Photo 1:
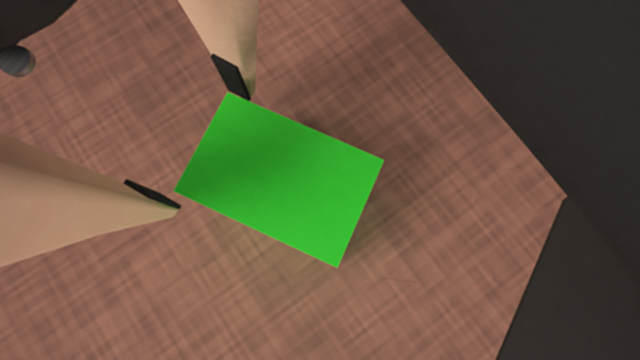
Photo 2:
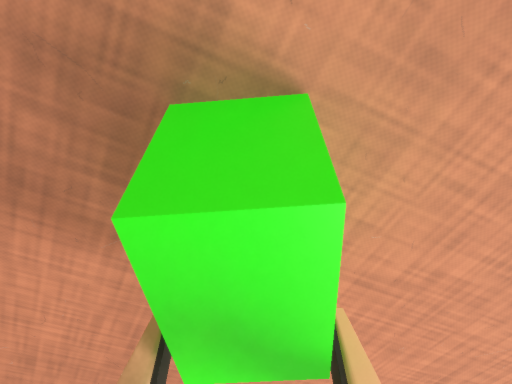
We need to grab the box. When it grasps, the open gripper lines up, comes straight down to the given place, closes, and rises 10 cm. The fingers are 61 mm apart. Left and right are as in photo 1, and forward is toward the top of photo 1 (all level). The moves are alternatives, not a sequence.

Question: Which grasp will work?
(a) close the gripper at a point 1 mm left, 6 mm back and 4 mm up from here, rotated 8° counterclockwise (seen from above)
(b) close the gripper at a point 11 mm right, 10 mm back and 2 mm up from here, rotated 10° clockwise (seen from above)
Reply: (b)
